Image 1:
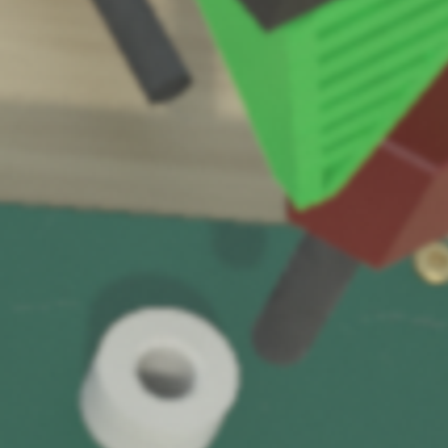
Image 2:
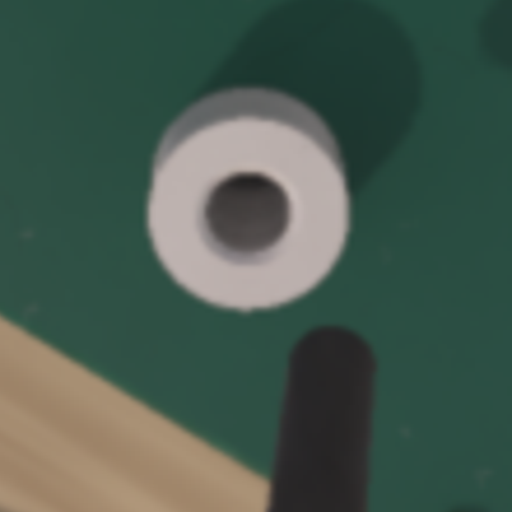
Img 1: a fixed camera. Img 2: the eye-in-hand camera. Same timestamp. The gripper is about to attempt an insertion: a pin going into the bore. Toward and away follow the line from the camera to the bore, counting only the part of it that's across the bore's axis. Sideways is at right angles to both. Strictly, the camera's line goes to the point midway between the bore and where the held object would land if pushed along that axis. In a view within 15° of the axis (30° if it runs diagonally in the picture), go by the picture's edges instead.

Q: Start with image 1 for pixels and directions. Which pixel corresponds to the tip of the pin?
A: (280,338)
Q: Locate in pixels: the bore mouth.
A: (167,369)
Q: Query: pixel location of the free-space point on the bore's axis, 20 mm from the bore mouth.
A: (208,286)
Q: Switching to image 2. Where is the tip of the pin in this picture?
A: (332,365)
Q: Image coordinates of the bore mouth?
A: (248,215)
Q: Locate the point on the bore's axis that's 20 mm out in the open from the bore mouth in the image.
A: (249,303)
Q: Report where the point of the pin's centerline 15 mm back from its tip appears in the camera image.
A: (322,459)
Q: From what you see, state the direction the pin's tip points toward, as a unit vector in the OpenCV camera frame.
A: [0.11, -0.43, 0.90]
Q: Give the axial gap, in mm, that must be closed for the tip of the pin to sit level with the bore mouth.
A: 14.1 mm
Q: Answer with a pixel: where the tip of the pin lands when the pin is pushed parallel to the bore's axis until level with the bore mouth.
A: (325,300)
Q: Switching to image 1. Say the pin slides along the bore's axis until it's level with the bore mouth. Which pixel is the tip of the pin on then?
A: (249,395)
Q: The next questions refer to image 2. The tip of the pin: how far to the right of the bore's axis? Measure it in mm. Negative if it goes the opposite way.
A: 5.8
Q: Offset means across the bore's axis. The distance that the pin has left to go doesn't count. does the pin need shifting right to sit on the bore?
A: no
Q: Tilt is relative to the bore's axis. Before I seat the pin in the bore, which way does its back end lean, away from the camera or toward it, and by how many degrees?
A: Away from the camera, by 3 degrees.
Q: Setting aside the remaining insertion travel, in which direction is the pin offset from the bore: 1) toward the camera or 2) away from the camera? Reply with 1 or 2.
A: 2
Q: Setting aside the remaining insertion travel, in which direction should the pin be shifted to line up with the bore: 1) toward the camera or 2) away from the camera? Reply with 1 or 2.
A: 1
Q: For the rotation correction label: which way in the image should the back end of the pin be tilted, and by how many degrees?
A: Right, 5°
